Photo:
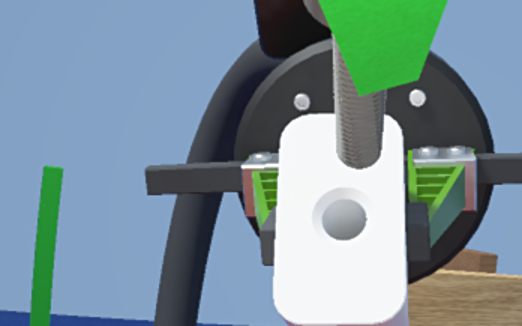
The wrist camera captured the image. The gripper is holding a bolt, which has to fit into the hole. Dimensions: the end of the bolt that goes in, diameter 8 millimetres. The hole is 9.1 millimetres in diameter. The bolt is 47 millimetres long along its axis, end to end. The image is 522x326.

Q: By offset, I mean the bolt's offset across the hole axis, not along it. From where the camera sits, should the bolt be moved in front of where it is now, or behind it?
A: in front
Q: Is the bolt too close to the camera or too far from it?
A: Too far
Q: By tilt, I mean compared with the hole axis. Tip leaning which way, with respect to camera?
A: Toward the camera.
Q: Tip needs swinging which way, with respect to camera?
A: Away from the camera.
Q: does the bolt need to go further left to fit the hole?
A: yes
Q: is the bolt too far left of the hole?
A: no
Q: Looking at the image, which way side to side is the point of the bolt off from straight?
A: Left
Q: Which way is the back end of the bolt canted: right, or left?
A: It's canted right.
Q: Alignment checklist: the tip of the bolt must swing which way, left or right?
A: right
